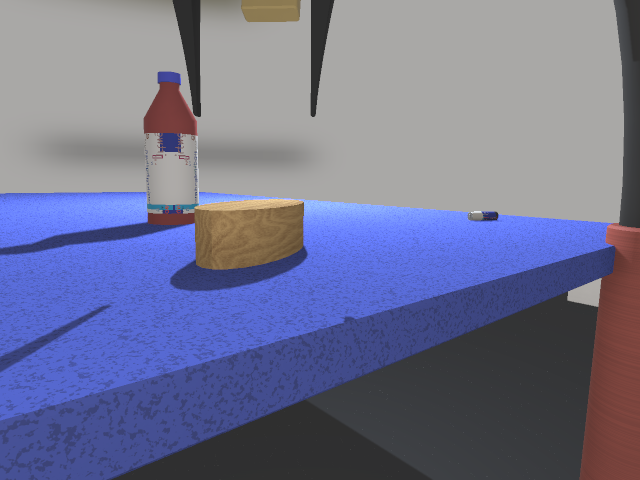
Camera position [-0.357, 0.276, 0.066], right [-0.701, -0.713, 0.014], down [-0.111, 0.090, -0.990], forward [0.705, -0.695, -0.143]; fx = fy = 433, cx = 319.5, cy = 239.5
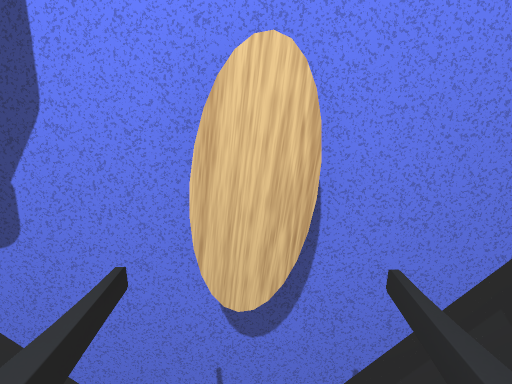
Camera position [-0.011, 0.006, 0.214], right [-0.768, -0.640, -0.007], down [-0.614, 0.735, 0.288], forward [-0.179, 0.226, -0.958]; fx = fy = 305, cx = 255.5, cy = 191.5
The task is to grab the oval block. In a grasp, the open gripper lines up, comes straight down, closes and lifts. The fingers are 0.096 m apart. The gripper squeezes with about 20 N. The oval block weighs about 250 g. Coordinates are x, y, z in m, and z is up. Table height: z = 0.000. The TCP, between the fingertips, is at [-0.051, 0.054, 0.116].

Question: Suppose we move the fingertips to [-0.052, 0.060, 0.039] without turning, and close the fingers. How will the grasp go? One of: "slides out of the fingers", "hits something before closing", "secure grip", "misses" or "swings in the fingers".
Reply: secure grip

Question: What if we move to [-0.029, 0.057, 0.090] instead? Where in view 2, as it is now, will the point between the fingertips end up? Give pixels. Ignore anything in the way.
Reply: [214, 221]

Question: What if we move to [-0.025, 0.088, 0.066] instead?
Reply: [178, 240]

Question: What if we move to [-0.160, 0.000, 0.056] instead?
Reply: [460, 263]

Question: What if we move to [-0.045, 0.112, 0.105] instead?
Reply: [163, 344]

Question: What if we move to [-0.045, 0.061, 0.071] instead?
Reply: [239, 230]

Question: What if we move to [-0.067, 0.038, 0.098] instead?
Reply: [309, 250]

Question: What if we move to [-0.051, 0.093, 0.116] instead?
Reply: [194, 342]
